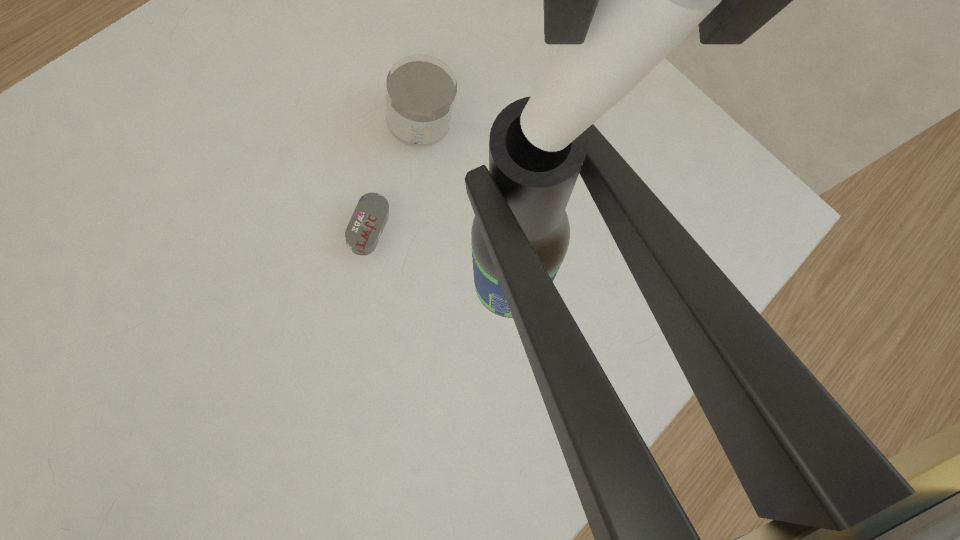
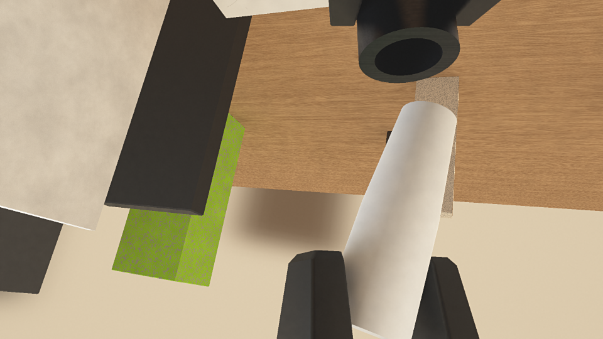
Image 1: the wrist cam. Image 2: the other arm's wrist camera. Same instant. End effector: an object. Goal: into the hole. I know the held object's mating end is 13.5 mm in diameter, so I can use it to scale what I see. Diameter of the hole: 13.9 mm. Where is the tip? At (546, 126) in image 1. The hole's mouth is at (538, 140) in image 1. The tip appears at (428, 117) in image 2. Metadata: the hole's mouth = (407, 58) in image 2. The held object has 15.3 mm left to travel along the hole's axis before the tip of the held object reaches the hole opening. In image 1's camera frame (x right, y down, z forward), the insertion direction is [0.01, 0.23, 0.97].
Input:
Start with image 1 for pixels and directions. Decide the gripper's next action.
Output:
Tilt the object's tail end 18° to the left and 11° nearer to the camera, pivoting on its tip. Move the object 0.9 mm to the left and 4.0 mm further from the camera. Then push it straight in.
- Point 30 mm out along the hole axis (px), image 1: (553, 63)
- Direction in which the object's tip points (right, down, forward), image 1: [-0.33, 0.32, 0.89]
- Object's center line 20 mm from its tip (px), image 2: (399, 212)
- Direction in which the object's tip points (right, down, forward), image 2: [0.35, -0.88, 0.33]
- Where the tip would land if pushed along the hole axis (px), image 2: (420, 47)
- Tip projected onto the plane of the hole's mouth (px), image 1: (539, 159)
